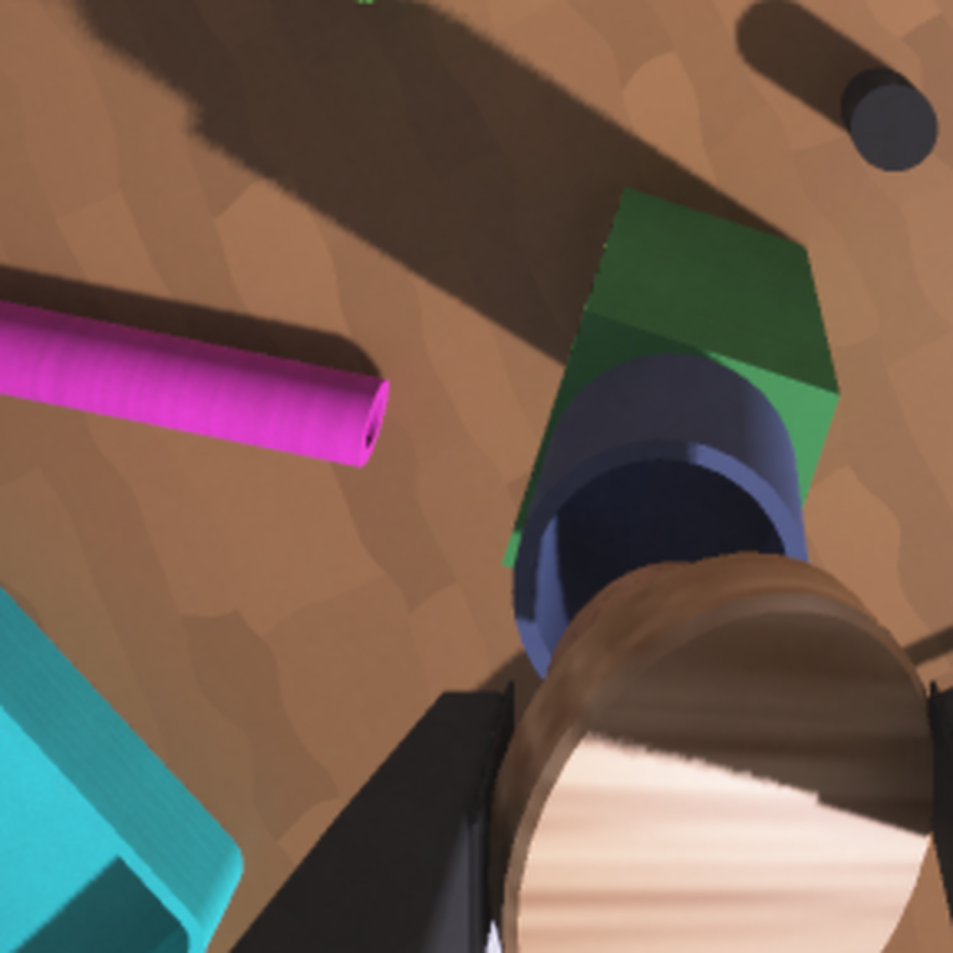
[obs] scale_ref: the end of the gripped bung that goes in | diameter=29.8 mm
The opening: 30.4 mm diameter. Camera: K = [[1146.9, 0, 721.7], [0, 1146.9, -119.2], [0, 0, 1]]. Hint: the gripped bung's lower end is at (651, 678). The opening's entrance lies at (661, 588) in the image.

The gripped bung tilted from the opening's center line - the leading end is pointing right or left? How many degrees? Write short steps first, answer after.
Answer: Leading end at (651, 678)
20 mm back along its center line: (728, 819)
If it were straight, that would be at (637, 836)
The difference has a component of 89.1 px right
At about 11.25 px/mm, that's 89.1 / 11.25 = 7.9 mm
Its tail end leans asin(7.9 / 20) = 23° that way, so its leading end points left
Answer: 23° left

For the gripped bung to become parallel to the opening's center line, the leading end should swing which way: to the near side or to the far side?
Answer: near side

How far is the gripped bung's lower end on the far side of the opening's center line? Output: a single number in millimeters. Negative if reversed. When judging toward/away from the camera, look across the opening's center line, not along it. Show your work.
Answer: Leading end at (651, 678), opening at (661, 588)
Gap along the axis ≈ 13.1 mm
Pushed straight in, it lands at (658, 600)
Its miss has a component of 12.2 px to the far side
Scale that way ≈ 8.54 px/mm
Offset = 12.2 / 8.54 = 1.4 mm
Answer: 1.4

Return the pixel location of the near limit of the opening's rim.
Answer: (672, 459)

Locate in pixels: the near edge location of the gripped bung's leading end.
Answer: (659, 563)

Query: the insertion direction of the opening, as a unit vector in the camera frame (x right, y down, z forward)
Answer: [0.00, 0.00, 1.00]
